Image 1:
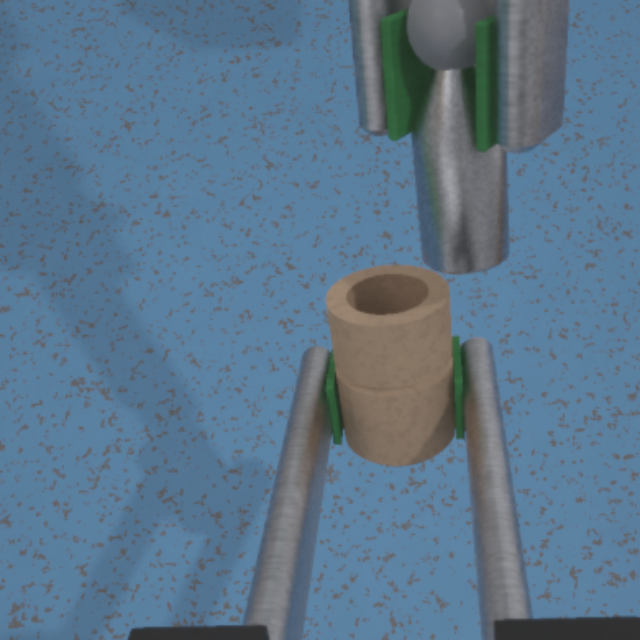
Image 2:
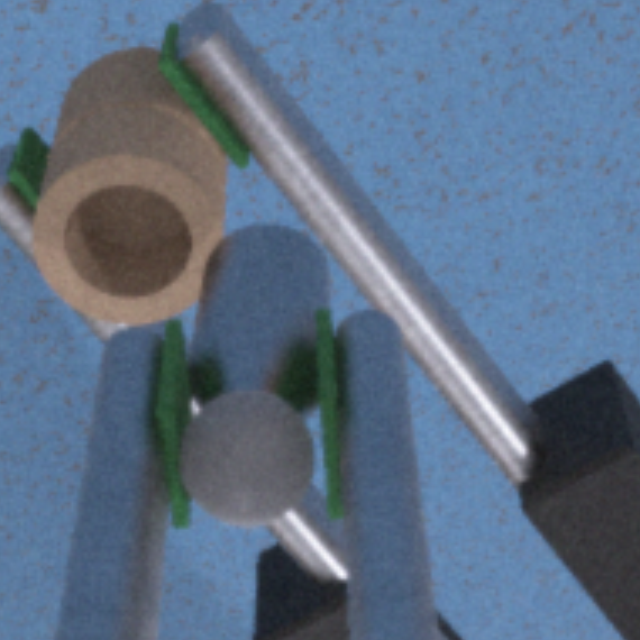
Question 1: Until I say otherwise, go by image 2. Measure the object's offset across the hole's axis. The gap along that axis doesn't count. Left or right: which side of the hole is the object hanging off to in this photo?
right

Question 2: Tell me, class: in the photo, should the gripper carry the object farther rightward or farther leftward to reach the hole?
It should carry it farther leftward.

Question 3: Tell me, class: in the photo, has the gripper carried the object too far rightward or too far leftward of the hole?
It has carried it too far rightward.

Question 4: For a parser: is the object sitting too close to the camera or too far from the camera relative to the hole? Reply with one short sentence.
It is too close to the camera.

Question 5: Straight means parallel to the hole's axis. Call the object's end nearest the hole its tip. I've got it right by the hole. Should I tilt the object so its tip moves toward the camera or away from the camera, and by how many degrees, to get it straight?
Tip toward the camera, 2°

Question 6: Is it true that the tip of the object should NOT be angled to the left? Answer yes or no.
no

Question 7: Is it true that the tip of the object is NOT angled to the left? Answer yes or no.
yes

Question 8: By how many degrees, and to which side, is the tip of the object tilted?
3° to the right
